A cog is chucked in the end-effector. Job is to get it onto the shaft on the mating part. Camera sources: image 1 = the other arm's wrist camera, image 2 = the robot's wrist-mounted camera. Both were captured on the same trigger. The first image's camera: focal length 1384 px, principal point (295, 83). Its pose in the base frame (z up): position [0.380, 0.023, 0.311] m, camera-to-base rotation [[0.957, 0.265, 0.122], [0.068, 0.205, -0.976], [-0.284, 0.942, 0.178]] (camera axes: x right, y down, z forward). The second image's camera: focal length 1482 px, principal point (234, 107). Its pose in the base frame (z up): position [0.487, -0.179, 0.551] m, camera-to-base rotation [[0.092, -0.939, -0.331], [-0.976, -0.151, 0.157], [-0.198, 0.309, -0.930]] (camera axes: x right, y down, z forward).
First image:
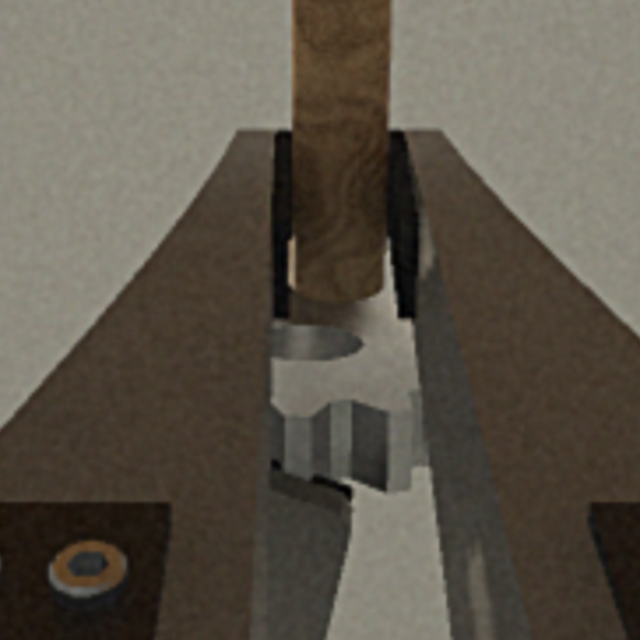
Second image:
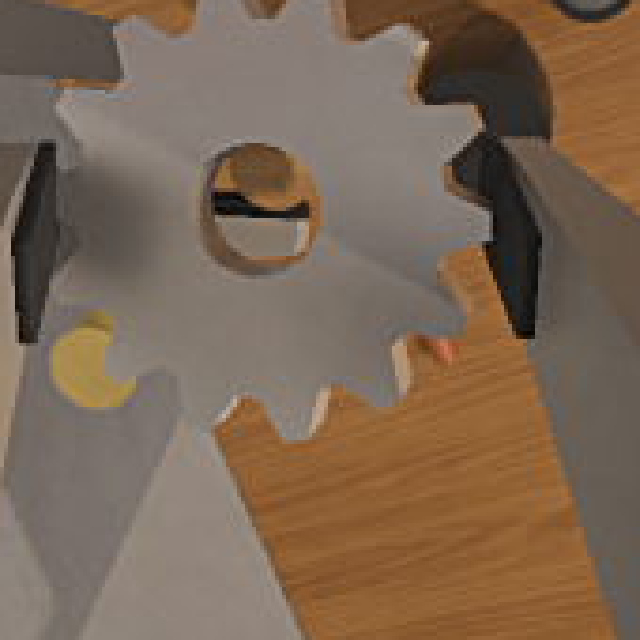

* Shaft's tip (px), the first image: (337, 282)
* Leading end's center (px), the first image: (304, 342)
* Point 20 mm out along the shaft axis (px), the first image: (335, 414)
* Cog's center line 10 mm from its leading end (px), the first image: (303, 412)
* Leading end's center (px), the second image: (273, 201)
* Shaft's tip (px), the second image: (275, 161)
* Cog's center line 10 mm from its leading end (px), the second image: (254, 209)
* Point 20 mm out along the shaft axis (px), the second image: (265, 174)
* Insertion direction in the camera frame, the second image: [0.09, -0.04, 1.00]
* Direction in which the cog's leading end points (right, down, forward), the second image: [0.25, -0.04, 0.97]
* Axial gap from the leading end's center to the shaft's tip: 9.3 mm
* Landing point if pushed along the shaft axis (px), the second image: (277, 194)
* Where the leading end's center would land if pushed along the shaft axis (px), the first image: (305, 280)
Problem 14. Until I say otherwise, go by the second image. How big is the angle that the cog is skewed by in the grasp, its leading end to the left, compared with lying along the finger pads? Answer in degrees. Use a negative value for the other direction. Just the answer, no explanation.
-15
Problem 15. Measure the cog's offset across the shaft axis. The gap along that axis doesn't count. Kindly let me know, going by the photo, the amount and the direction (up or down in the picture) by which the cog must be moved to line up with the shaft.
Up, 4.4 mm
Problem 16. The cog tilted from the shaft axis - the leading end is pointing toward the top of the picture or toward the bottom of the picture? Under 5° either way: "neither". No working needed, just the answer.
neither
